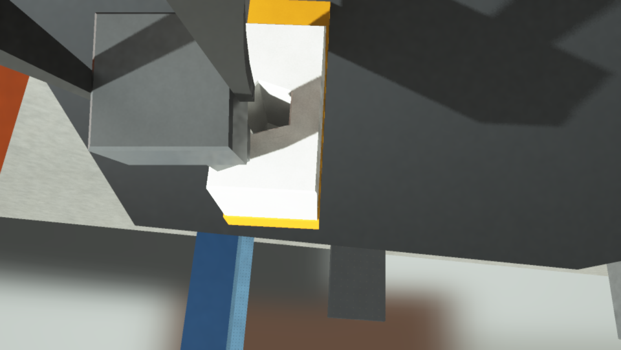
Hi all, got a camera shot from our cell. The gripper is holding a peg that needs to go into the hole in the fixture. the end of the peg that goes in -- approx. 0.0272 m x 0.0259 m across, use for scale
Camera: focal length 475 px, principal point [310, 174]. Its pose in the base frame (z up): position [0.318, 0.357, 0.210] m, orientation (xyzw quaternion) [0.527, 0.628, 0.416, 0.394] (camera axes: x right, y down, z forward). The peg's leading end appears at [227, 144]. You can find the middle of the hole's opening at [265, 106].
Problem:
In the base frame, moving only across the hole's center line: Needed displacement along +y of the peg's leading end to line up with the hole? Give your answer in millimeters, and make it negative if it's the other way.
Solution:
+15

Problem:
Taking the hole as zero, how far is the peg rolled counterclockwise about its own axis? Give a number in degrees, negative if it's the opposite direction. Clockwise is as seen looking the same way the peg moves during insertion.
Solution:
+3

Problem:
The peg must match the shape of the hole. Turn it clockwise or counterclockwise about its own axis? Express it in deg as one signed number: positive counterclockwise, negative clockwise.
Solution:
-3

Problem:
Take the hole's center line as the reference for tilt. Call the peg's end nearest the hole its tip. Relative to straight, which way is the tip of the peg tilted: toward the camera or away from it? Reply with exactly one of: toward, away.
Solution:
away

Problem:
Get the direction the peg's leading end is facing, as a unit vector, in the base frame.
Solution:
[0.96, 0.12, -0.24]

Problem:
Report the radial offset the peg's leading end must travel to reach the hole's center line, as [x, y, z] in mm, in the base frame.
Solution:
[-2.3, 15.4, -27.8]

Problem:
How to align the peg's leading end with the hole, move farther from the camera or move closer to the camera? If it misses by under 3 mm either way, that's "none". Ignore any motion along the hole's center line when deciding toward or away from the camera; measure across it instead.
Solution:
farther

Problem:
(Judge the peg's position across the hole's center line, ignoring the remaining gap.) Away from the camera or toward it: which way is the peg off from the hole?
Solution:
toward

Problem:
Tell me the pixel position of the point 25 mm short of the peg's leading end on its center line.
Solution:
[217, 134]

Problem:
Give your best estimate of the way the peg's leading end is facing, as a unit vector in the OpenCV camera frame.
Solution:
[0.00, 0.11, 0.99]

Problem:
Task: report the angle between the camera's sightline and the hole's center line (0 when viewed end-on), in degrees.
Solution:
29

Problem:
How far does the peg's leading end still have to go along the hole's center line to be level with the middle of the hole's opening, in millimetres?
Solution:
11 mm

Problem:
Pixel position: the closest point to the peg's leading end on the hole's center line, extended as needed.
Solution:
[263, 96]

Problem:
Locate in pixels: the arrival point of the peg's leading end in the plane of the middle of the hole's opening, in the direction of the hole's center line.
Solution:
[230, 153]
